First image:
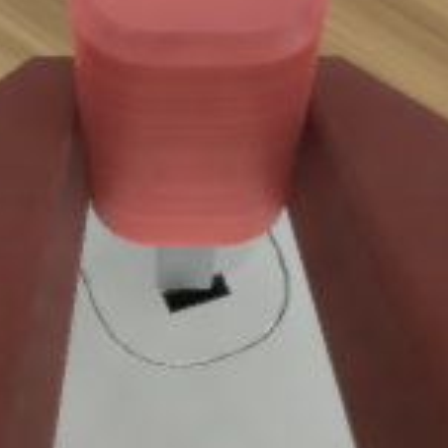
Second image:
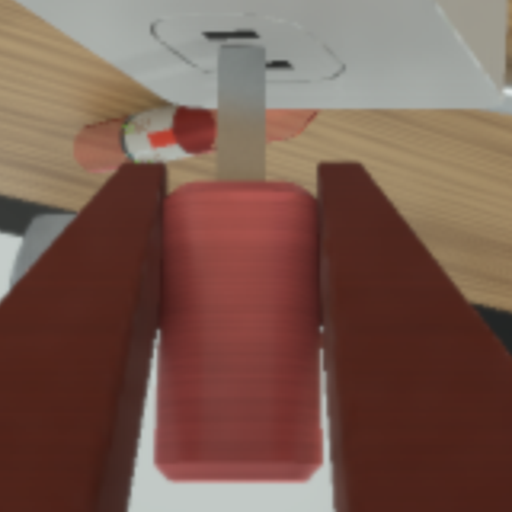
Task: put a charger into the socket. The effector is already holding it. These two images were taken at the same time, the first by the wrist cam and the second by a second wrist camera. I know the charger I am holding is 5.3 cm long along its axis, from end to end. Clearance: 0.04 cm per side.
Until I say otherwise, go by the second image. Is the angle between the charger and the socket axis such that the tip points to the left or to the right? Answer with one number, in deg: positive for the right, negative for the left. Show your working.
Tip at (243, 63)
50 mm back along its center line: (239, 452)
If it were straight, that would be at (194, 450)
The difference has a component of 44.9 px to the right
At about 8.15 px/mm, that's 44.9 / 8.15 = 5.5 mm
Its tail end leans asin(5.5 / 50) = 6° that way, so its tip points to the left
Final answer: -6

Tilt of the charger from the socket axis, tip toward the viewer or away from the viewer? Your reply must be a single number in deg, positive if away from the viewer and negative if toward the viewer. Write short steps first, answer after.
If it were straight, the charger would be seen about 73° from end-on
It's seen about 71° from end-on
Its tail end leans 73 - 71 = 2° toward the viewer, so its tip points away from the viewer
Final answer: 2

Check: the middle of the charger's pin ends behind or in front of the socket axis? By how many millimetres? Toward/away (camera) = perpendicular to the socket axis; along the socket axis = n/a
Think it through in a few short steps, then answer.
The second image: tip at (243, 63), socket at (248, 50)
The first image: tip at (182, 235), socket at (175, 247)
Let g be the gap along the axis, d the offset away from the second image's camera, and s the offset to the right in the second image
s ≈ -0.6 mm
In the second image it looks 1.9 mm out along the axis: 0.95 g + 0.3 d = 1.9
In the first image it looks 1.6 mm out along the axis: 0.47 g + 0.86 d - 0.17 s = 1.6
Solving: g = 1.8 mm, d = 0.8 mm
Final answer: 0.8 mm behind

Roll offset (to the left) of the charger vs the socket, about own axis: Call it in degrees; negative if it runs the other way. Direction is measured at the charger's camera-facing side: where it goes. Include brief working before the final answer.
Across its tip, its midline runs from (220, 63) to (265, 63)
Matched to the socket, that would run from (222, 66) to (264, 60)
So it's rolled about 22° to the right
Final answer: -22

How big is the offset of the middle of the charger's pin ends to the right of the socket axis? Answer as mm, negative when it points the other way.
-0.6

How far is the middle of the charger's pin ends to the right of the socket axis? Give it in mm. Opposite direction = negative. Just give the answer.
-0.6
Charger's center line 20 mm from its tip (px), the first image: (186, 150)
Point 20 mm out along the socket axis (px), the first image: (200, 160)
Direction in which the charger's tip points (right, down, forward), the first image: [0.00, 0.50, 0.86]
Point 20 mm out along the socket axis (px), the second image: (230, 193)
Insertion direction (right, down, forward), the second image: [0.11, -0.91, 0.39]
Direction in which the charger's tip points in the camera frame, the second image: [0.00, -0.91, 0.42]
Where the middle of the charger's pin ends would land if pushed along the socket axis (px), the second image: (244, 51)
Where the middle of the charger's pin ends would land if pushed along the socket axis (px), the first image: (180, 241)

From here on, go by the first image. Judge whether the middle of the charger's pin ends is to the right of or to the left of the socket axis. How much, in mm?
0.4 mm right
